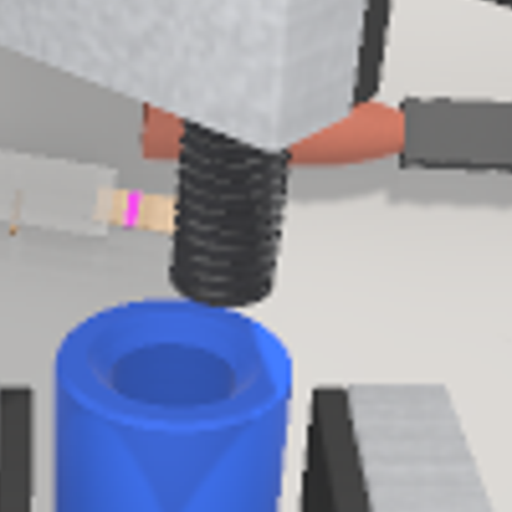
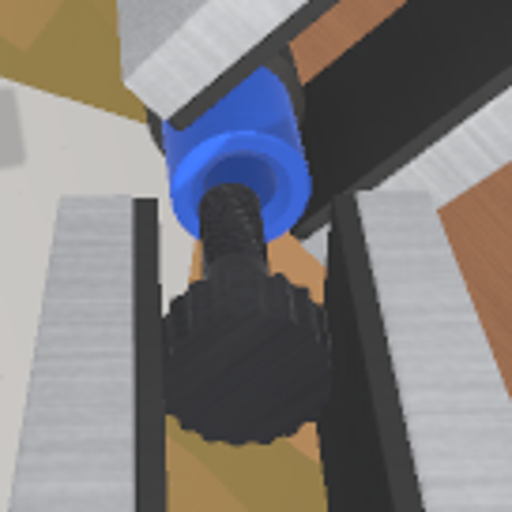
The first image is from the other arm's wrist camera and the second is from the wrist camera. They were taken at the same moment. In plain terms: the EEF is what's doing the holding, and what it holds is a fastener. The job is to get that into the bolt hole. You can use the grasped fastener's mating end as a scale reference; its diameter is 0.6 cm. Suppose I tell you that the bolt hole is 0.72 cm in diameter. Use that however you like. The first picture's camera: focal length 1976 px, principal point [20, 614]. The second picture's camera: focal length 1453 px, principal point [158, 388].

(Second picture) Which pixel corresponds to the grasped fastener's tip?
[229, 207]
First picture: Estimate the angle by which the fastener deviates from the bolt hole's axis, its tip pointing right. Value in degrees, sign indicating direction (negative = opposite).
-1.4
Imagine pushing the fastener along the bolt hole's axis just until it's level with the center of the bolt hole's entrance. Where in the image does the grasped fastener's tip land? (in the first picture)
[215, 358]
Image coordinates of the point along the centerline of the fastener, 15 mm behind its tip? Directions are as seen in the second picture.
[239, 304]
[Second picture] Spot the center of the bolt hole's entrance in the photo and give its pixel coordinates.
[240, 194]
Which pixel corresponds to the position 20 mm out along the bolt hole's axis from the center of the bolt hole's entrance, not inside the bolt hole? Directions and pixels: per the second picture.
[264, 320]
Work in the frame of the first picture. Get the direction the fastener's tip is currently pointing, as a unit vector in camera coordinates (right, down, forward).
[-0.03, 0.78, 0.62]
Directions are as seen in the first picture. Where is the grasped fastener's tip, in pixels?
[221, 283]
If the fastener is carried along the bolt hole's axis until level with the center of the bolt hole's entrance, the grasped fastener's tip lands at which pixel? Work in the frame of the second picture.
[224, 179]
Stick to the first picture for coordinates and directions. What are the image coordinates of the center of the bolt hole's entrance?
[174, 357]
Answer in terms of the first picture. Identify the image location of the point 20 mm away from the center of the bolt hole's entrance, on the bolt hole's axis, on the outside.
[194, 22]
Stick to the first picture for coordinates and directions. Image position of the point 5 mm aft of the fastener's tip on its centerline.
[230, 201]
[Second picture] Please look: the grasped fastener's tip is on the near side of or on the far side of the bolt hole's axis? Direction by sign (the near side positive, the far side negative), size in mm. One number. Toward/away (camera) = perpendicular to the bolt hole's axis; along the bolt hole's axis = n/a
2
